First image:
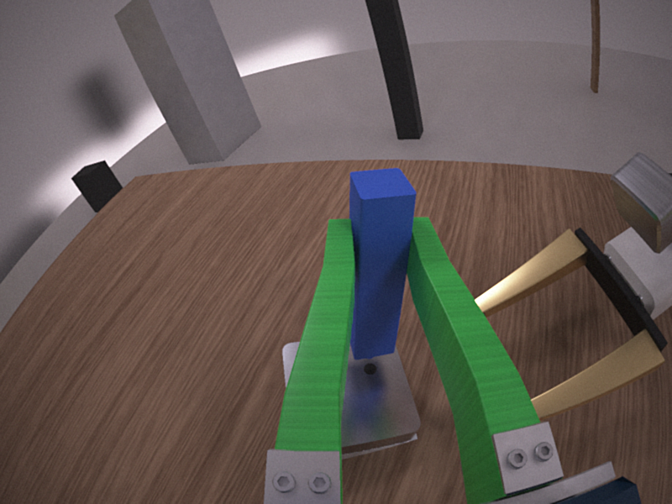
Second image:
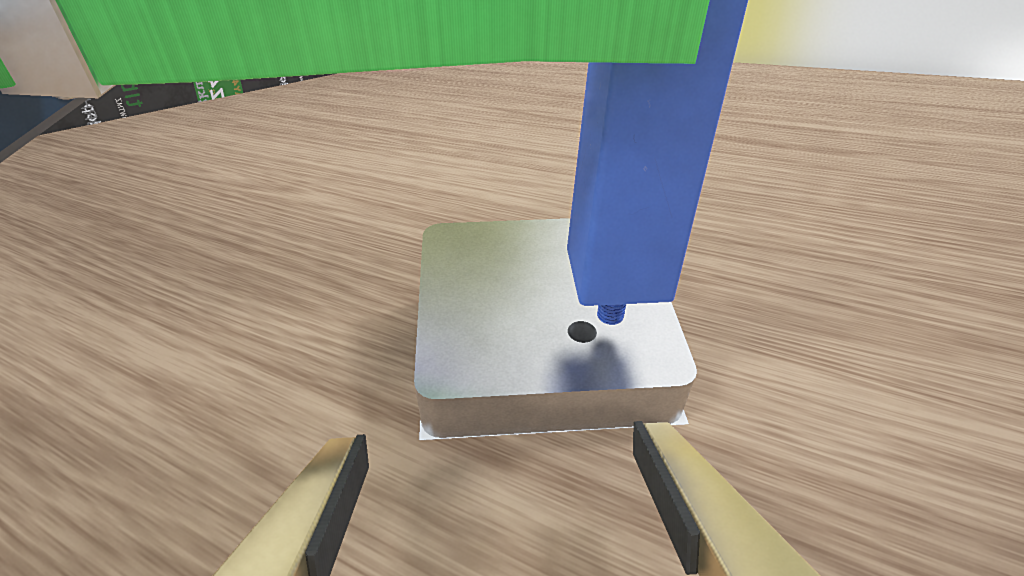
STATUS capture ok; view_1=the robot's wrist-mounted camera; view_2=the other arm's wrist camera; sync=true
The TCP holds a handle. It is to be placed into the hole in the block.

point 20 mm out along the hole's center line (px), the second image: (588, 282)
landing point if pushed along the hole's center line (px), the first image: (368, 359)
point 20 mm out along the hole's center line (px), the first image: (372, 353)
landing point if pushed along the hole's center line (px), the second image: (607, 331)
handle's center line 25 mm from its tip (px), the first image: (370, 332)
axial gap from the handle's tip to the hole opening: 0.0067 m

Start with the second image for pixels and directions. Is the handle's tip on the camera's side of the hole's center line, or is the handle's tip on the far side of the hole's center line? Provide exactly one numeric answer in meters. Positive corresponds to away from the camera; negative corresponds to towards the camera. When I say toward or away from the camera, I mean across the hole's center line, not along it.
0.0018
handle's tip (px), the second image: (610, 315)
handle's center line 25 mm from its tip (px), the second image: (622, 248)
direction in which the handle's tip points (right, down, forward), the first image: [0.03, 0.75, 0.66]

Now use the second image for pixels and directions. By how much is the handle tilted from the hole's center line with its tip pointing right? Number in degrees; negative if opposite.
0.1
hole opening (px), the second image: (582, 331)
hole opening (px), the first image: (370, 368)
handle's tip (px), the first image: (368, 354)

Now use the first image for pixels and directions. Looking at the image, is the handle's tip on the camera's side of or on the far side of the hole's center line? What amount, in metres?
0.0072 m to the far side

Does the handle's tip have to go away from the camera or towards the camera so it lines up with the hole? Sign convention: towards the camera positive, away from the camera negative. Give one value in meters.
0.0072

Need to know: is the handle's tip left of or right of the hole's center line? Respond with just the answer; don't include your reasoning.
left

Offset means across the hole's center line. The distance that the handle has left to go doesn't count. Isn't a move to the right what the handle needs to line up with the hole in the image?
Yes
